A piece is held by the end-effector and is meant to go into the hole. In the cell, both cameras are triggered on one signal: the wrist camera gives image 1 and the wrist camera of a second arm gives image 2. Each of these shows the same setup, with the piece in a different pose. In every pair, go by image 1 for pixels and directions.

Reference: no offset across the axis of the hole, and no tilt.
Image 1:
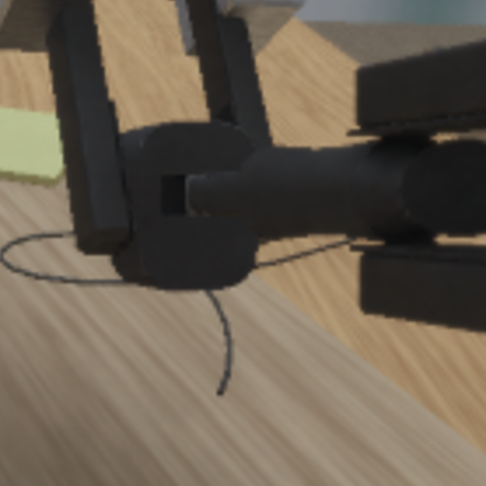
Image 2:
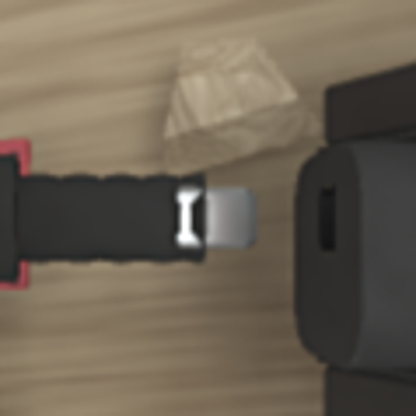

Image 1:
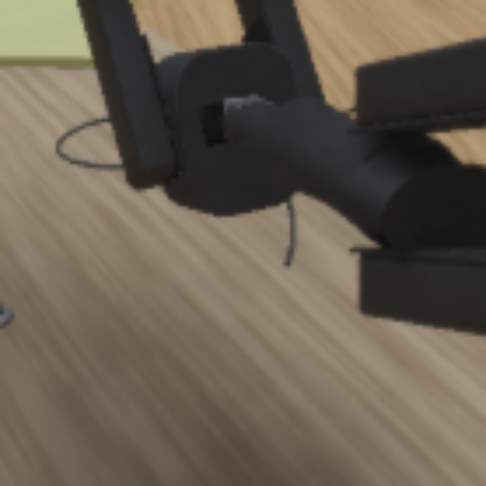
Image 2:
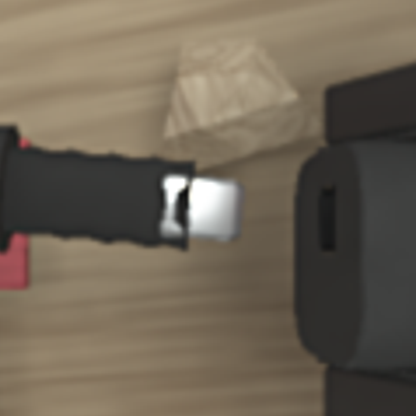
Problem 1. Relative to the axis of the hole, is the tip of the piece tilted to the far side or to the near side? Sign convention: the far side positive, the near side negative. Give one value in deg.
4
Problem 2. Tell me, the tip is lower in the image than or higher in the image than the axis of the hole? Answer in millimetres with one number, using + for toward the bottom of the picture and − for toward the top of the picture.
-1.5
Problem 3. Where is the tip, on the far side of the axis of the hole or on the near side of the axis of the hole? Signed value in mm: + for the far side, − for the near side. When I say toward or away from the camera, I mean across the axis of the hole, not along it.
-1.2
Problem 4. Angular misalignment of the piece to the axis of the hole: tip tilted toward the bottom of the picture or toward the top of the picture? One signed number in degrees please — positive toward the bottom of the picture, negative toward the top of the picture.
-8
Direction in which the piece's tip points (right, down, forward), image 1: [-0.26, -0.26, 0.93]

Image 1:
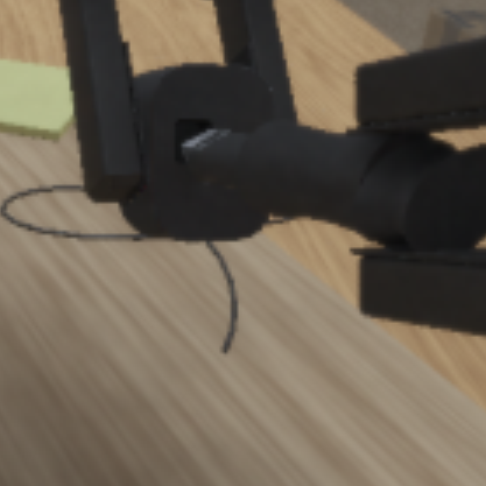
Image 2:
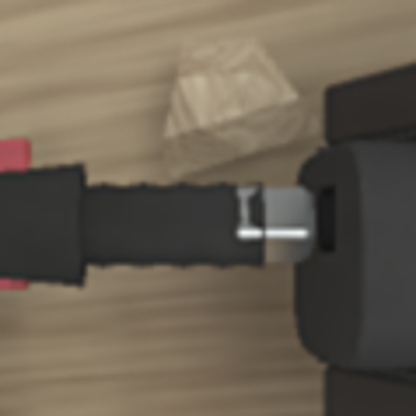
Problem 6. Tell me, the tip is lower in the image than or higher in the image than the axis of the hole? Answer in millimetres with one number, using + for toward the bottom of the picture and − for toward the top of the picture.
2.3
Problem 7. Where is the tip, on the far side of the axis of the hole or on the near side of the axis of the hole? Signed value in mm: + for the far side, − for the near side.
0.6
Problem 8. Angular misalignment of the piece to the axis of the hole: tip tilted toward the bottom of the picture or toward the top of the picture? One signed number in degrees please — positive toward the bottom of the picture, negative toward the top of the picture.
-5
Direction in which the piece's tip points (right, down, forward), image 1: [-0.38, -0.14, 0.91]

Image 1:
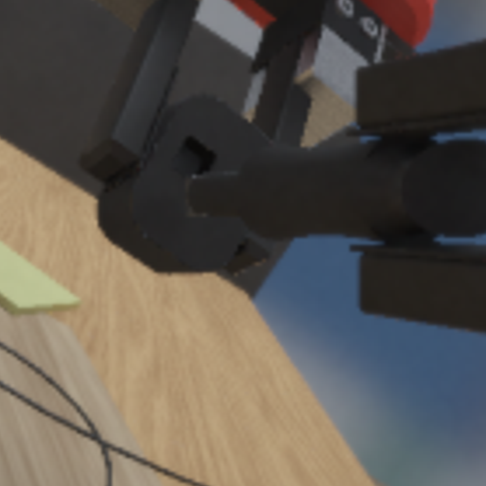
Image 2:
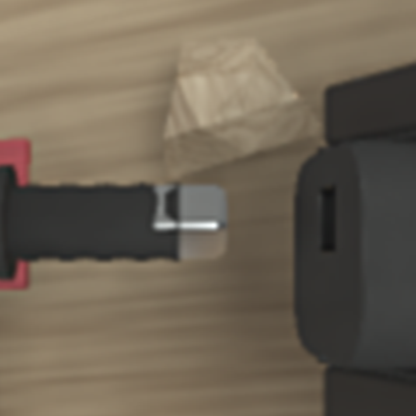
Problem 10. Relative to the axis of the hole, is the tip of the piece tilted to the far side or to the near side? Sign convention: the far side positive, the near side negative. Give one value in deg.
4
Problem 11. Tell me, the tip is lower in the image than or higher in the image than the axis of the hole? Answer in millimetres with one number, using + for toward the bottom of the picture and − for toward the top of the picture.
6.2
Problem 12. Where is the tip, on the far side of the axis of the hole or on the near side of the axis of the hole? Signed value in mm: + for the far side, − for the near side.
-6.4
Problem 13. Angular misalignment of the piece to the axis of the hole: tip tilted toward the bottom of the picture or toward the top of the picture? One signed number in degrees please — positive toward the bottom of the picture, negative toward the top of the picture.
-4
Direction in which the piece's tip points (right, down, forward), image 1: [-0.38, -0.01, 0.92]

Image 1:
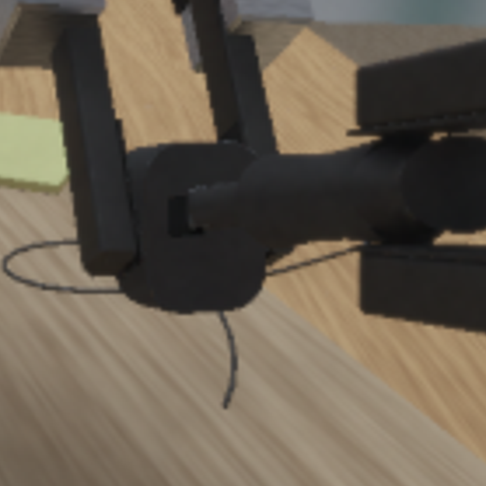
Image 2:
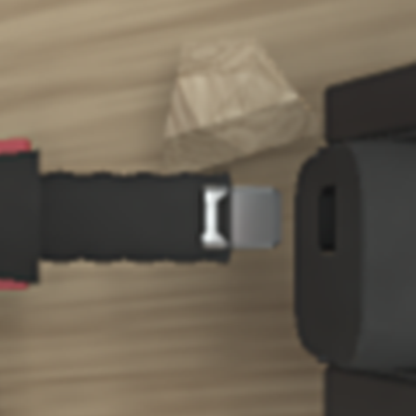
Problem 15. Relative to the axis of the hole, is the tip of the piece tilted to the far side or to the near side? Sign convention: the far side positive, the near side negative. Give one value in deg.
0
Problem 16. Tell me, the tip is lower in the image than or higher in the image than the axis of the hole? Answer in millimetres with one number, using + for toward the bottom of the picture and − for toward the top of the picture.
-1.5
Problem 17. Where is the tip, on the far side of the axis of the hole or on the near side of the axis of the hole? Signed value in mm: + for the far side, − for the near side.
-0.1
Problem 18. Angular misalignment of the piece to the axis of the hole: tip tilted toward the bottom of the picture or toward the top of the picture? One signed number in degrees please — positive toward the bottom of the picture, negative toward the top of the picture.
2
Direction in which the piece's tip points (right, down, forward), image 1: [-0.38, 0.03, 0.93]
